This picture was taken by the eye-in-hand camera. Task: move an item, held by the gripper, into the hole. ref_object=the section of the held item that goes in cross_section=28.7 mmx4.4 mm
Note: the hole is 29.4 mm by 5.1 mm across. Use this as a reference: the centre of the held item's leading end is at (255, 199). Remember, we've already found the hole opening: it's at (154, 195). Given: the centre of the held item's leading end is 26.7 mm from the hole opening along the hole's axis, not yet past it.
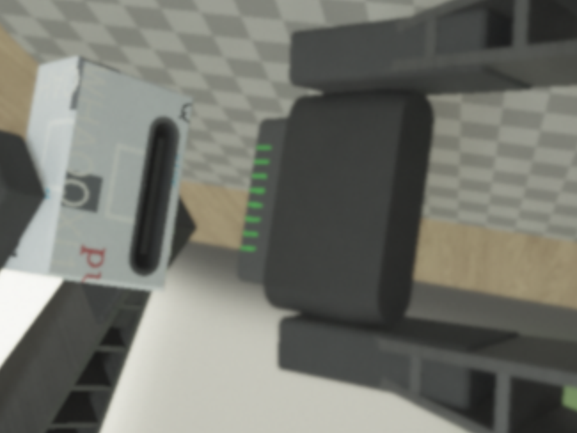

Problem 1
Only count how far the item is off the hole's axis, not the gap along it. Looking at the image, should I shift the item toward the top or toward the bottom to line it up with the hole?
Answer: Shift it toward the top of the image.
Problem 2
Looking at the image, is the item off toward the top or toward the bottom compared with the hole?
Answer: It's off toward the bottom of the image.
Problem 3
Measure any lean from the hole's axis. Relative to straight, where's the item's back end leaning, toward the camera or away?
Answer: It's leaning away from the camera.
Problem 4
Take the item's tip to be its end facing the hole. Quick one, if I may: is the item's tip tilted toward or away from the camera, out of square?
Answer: Toward
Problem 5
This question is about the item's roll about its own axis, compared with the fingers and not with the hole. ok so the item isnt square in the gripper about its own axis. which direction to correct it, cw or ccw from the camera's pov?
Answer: ccw
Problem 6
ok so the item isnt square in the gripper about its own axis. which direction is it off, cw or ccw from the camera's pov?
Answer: cw
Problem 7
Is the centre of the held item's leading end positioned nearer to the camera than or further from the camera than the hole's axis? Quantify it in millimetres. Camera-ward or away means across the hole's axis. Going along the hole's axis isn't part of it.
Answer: Further, 2 mm
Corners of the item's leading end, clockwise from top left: (259, 117), (277, 123), (252, 282), (234, 279)
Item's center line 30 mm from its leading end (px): (398, 206)
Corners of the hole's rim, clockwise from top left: (155, 120), (176, 127), (153, 270), (131, 267)
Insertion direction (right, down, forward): [-0.71, -0.02, 0.71]
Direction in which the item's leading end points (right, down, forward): [-0.73, -0.05, 0.68]
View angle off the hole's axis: 35°
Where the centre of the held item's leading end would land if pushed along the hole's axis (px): (165, 198)
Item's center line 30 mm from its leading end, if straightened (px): (395, 201)
